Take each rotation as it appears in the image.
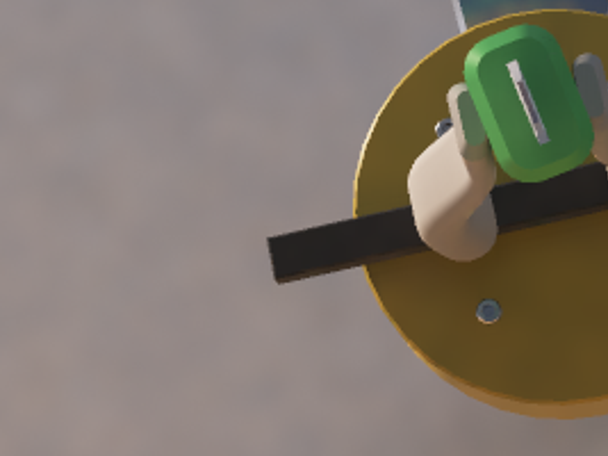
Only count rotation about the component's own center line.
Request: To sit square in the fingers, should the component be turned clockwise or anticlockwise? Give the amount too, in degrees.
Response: 9 degrees clockwise
